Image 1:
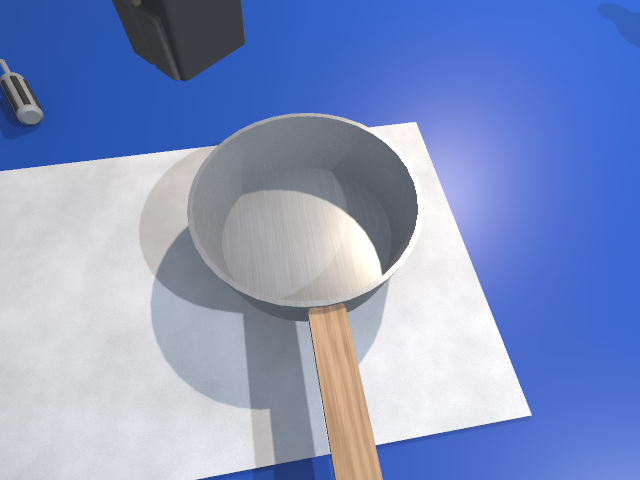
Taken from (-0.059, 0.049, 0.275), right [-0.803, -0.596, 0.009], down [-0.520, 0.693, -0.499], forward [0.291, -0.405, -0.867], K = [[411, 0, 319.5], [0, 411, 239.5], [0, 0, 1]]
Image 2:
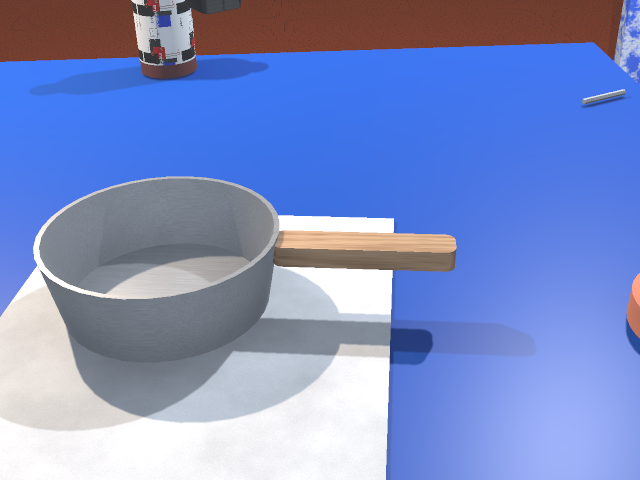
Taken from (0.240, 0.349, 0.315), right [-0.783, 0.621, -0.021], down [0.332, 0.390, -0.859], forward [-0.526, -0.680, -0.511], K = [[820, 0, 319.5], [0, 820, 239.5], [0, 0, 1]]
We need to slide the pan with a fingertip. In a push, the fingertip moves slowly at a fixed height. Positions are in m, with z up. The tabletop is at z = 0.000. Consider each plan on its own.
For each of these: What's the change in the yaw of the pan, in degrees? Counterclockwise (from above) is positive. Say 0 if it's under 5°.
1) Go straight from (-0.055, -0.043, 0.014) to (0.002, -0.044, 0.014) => -9
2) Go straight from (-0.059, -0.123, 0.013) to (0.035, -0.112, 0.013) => 32
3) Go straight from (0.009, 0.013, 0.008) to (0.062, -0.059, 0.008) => -36
